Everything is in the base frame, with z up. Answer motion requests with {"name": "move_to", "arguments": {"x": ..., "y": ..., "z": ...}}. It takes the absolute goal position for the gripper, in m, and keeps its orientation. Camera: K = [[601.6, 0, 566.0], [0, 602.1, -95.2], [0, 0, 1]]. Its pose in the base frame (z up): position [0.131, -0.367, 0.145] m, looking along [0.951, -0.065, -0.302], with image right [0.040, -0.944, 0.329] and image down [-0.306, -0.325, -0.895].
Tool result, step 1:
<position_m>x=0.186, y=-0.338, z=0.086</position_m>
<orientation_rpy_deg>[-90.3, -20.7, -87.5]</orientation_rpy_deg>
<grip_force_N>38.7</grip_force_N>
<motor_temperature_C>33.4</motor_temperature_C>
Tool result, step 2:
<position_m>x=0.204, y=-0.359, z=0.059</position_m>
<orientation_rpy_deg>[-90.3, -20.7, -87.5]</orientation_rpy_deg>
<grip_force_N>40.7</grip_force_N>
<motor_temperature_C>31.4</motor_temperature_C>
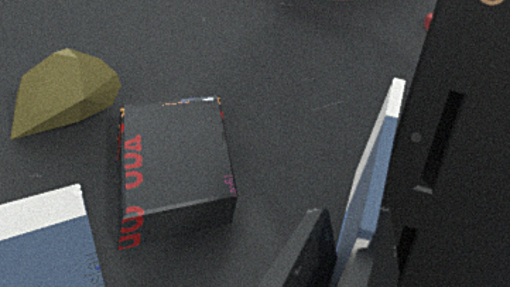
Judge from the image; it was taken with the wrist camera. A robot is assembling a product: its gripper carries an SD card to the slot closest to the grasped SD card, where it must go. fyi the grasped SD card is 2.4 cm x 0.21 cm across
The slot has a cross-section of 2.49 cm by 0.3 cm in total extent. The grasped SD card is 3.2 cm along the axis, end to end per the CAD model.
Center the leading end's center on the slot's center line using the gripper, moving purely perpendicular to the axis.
{"name": "move_to", "arguments": {"x": 0.205, "y": -0.371, "z": 0.056}}

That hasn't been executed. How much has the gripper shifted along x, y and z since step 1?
x=0.018, y=-0.021, z=-0.027

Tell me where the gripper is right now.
x=0.204, y=-0.359, z=0.059
